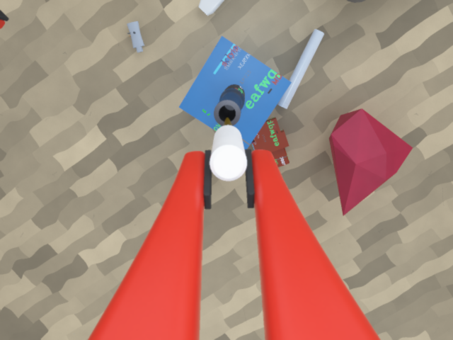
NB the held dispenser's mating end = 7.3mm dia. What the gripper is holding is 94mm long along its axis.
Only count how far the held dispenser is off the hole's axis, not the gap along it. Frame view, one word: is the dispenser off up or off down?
down

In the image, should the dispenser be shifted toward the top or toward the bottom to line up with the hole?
Toward the top

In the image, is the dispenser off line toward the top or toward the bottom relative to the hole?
Toward the bottom

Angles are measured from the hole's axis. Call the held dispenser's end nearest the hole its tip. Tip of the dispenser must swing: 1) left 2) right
2
